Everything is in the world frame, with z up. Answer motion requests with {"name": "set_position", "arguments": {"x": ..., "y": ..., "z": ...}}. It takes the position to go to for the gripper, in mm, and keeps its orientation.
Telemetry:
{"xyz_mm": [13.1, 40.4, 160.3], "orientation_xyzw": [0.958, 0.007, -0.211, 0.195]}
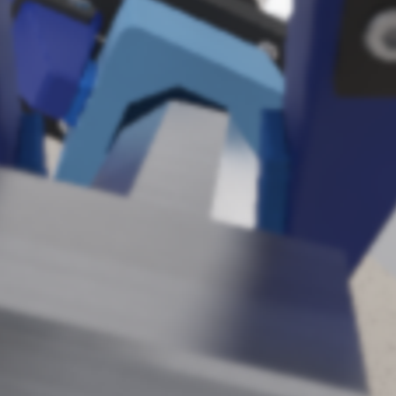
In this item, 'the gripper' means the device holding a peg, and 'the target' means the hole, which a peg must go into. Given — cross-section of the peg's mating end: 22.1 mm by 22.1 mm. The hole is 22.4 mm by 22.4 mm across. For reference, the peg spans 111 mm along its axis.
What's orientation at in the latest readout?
[0.958, 0.007, -0.211, 0.195]

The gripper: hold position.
{"name": "set_position", "arguments": {"x": 13.1, "y": 40.4, "z": 160.3}}
